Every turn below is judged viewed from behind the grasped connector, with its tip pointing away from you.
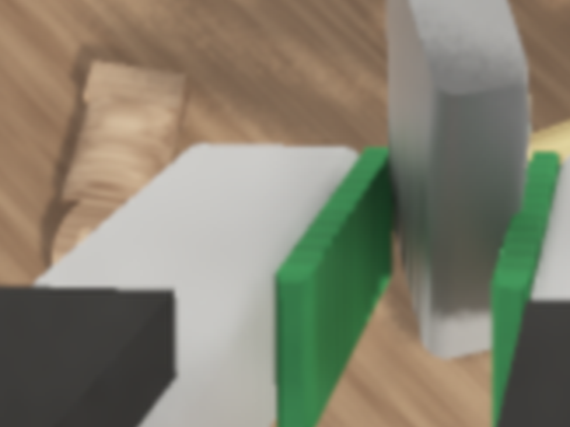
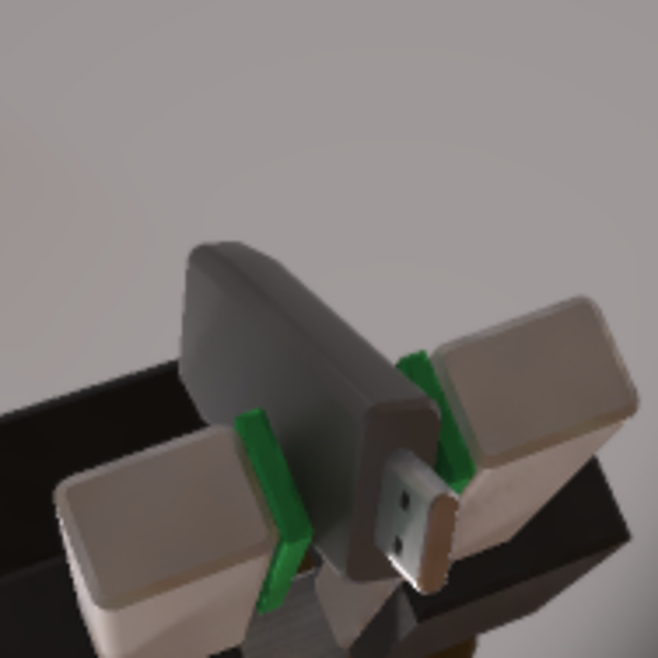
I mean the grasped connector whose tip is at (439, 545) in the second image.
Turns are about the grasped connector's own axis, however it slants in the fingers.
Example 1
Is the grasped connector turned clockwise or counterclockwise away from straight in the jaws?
counterclockwise
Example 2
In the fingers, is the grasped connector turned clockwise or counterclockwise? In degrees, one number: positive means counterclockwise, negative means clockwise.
19
